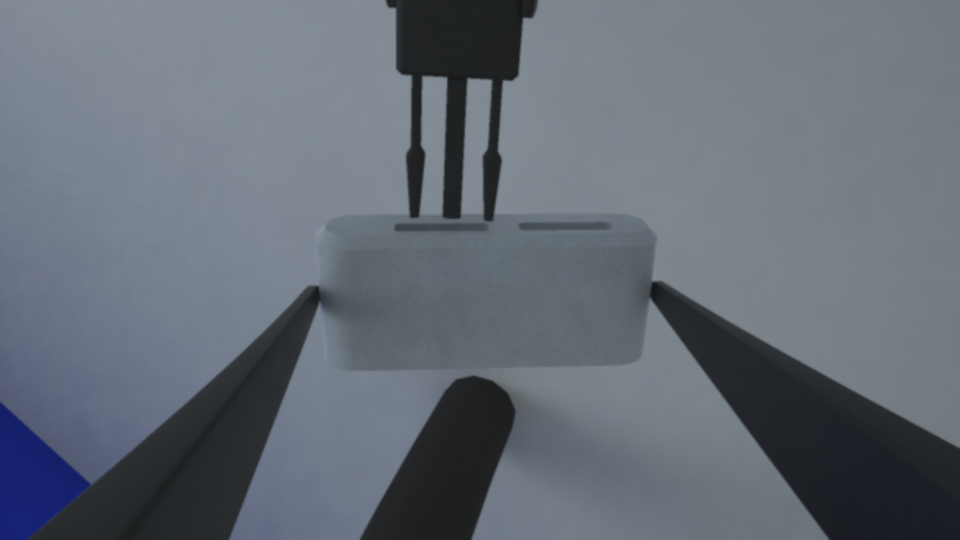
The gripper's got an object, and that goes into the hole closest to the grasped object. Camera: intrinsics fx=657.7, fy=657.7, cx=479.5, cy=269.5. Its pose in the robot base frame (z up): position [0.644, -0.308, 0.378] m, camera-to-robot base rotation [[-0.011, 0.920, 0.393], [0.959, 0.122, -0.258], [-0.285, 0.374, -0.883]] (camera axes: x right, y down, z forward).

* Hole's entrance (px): (442, 227)
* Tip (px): (451, 216)
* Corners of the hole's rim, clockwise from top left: (395, 223), (489, 222), (491, 230), (393, 231)
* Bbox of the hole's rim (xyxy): [393, 222, 491, 231]
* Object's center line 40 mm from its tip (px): (459, 19)
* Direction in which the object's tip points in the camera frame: [-0.06, 0.90, 0.42]
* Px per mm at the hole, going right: 4.6
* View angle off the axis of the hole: 71.2 degrees
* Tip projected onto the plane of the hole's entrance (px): (451, 227)

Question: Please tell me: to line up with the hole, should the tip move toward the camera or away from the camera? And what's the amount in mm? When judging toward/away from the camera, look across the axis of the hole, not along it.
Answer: 0 mm

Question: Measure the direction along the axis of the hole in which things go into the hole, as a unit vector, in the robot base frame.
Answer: [1.00, 0.00, 0.01]

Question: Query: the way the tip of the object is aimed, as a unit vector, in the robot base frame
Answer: [1.00, -0.05, -0.02]

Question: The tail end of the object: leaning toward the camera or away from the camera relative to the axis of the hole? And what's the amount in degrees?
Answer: Toward, 2.8 degrees

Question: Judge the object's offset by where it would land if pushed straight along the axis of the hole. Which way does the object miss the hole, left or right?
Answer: right

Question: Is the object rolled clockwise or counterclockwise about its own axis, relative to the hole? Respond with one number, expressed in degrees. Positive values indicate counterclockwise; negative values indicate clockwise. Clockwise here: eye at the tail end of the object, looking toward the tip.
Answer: -2.2

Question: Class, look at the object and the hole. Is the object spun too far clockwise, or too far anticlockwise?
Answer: clockwise

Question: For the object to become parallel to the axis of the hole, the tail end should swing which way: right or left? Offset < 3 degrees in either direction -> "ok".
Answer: ok

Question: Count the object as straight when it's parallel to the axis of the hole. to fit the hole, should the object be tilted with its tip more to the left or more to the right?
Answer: right
